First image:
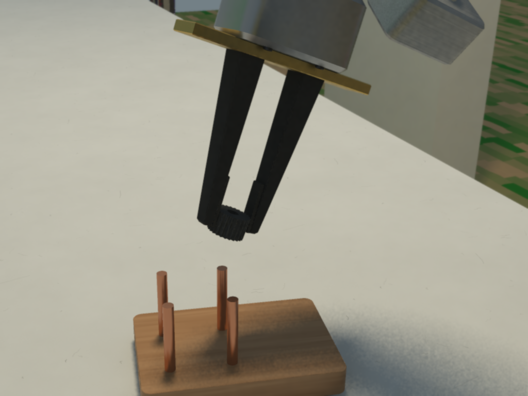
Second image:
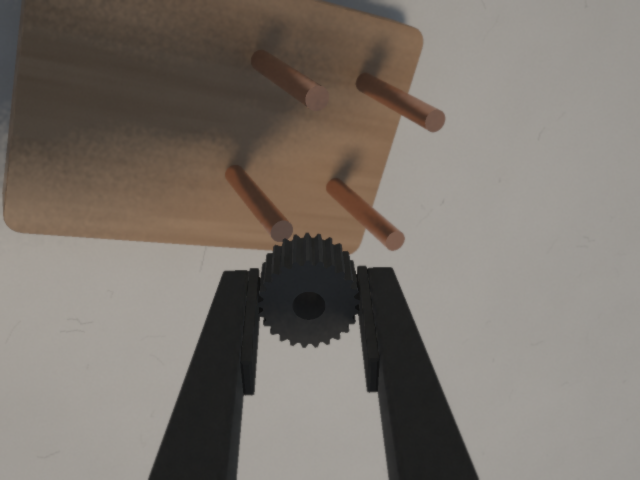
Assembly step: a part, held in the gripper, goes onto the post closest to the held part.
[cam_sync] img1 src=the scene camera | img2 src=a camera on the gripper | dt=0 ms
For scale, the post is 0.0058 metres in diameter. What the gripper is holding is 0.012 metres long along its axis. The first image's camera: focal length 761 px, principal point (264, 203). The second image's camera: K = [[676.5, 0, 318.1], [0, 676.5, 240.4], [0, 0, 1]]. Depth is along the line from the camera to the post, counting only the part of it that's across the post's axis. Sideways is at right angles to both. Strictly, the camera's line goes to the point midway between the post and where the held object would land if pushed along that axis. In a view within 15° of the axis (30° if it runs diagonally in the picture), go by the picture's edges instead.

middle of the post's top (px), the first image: (222, 268)
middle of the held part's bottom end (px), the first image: (224, 232)
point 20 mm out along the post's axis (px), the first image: (222, 235)
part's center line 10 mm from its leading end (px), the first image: (231, 216)
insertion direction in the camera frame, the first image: [-0.02, 0.91, 0.41]
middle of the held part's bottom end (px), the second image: (308, 275)
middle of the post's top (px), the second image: (281, 231)
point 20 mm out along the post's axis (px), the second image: (313, 270)
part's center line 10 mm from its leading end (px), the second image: (308, 299)
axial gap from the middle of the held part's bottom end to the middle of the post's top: 21.2 mm
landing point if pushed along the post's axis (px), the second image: (274, 233)
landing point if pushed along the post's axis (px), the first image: (224, 267)
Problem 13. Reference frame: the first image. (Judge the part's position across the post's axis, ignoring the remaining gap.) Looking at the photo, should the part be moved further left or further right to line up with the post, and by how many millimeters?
Further left, 1.5 mm
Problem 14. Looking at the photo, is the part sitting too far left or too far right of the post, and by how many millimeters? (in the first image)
Too far right, 1.5 mm
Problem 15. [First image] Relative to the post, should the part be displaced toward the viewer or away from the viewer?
Toward the viewer
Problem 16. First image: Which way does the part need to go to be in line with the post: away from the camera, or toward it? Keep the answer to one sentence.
It needs to go toward the camera.
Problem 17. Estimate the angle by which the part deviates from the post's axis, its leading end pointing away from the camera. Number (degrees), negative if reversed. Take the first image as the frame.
-9
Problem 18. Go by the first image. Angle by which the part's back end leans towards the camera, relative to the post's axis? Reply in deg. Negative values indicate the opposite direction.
-9
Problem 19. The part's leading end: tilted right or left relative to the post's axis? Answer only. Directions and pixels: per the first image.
left
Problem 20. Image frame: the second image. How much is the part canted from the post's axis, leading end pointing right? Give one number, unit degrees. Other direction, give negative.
+17
